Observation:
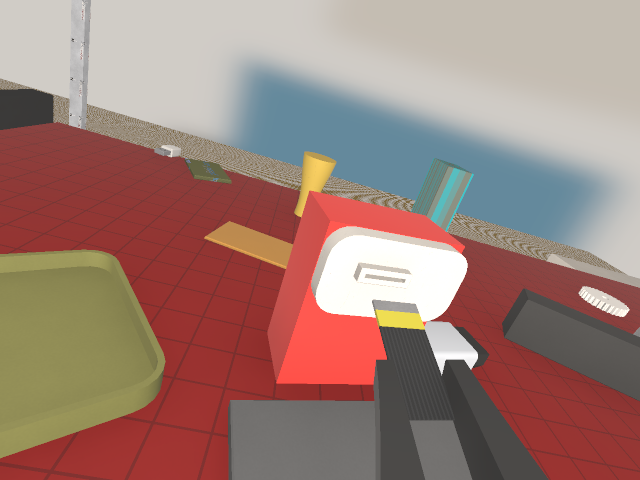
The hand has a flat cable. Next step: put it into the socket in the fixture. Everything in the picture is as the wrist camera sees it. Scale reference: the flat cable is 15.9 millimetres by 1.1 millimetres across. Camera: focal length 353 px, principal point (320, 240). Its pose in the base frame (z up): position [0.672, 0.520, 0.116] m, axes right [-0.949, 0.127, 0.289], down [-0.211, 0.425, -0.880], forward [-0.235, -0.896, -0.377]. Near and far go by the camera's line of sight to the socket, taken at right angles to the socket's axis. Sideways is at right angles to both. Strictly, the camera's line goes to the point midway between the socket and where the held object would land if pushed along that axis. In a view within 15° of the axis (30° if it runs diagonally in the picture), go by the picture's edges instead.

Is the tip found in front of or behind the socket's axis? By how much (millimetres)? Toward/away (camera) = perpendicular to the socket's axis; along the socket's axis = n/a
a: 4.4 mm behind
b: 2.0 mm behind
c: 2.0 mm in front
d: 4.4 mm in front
b
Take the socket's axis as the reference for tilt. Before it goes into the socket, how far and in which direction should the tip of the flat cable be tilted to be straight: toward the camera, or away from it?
9° away from the camera
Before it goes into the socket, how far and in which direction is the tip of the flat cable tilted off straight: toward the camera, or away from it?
9° toward the camera
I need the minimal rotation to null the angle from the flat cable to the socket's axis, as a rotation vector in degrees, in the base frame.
[17, 2, 3]
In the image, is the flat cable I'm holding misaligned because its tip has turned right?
Yes
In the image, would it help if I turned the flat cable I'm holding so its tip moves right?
No
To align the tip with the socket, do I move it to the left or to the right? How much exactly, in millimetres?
right, 2.5 mm
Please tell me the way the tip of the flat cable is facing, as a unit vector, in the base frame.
[0.07, -0.95, 0.30]
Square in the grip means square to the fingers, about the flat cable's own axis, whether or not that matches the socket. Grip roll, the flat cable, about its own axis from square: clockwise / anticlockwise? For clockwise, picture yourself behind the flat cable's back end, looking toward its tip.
clockwise
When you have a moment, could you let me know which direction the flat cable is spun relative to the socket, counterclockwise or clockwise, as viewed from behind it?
Counterclockwise
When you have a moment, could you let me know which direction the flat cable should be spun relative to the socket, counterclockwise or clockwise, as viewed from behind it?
Clockwise
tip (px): (394, 302)
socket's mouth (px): (385, 279)
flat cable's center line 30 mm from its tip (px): (422, 391)
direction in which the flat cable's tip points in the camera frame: [-0.10, -0.68, 0.72]
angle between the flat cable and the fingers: 17°
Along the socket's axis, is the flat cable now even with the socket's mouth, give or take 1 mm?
no
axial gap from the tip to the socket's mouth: 9.4 mm
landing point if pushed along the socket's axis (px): (382, 286)
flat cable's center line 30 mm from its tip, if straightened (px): (443, 371)
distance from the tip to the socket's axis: 3.2 mm
